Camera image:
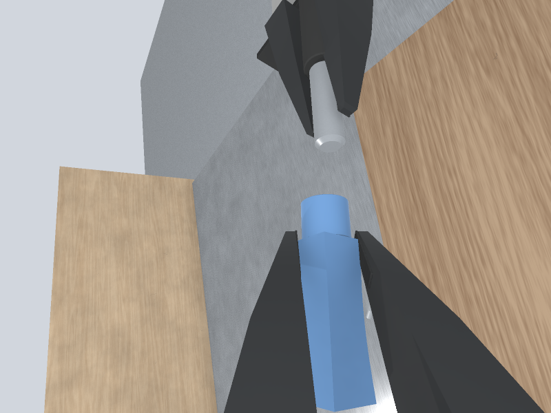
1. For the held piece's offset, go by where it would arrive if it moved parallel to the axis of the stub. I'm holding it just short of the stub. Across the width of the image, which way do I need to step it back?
To the right.
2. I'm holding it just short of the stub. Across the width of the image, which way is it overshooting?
To the left.
